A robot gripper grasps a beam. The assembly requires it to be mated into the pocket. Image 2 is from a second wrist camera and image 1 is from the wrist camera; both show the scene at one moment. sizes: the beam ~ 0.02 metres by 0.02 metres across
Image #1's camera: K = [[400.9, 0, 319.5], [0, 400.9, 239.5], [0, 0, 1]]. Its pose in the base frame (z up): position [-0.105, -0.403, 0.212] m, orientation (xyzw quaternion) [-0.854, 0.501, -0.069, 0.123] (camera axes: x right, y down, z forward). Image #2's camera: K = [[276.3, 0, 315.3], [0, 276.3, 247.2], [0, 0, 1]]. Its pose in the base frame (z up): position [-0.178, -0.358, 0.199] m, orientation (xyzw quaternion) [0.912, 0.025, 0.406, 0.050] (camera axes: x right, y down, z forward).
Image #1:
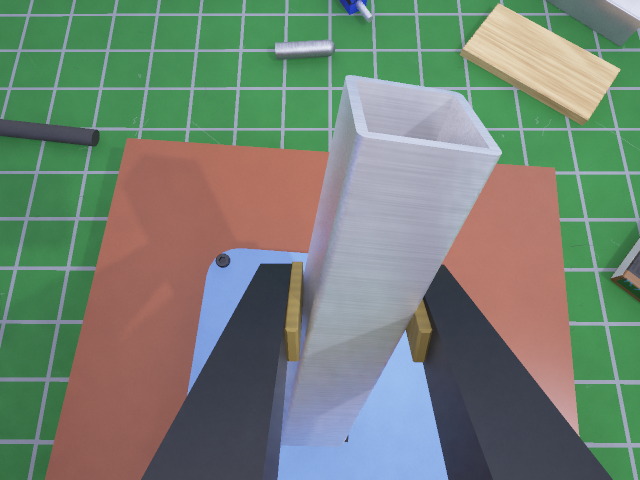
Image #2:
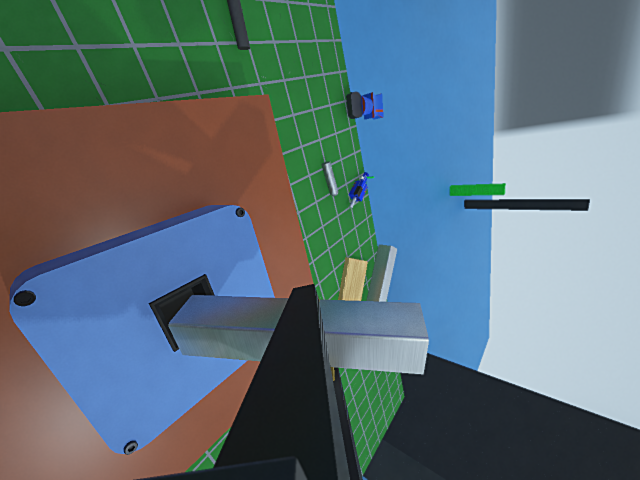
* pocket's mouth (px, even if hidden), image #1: (309, 393)
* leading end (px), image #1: (310, 413)
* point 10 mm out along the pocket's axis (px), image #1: (308, 396)
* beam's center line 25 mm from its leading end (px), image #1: (324, 374)
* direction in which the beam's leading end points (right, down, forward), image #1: [-0.17, 0.72, 0.67]
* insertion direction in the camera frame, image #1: [0.01, 0.28, 0.96]
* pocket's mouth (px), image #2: (190, 312)
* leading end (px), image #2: (188, 324)
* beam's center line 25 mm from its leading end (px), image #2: (238, 327)
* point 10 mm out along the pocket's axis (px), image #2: (200, 318)
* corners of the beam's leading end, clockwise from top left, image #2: (193, 293), (205, 324), (183, 356), (167, 324)
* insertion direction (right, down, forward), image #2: [-0.74, -0.11, 0.66]
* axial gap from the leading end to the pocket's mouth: 7 mm
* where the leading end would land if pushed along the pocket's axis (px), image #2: (181, 319)
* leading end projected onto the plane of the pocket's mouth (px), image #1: (311, 410)
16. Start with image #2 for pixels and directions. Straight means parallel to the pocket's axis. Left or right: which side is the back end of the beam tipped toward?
Right
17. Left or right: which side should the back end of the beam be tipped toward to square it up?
Left
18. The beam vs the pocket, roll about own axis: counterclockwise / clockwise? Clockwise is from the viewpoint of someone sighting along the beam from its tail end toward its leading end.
counterclockwise
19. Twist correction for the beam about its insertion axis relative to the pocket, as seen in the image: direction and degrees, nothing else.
clockwise 4°
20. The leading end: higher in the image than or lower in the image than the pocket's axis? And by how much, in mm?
2 mm lower
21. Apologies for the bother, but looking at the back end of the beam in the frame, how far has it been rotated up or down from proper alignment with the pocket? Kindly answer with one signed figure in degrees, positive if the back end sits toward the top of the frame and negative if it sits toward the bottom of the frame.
+2°
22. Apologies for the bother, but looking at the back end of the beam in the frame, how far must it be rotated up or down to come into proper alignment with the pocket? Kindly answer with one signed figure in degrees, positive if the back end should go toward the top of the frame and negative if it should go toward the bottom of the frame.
-2°
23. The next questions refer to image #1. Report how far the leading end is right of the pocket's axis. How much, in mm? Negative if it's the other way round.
1
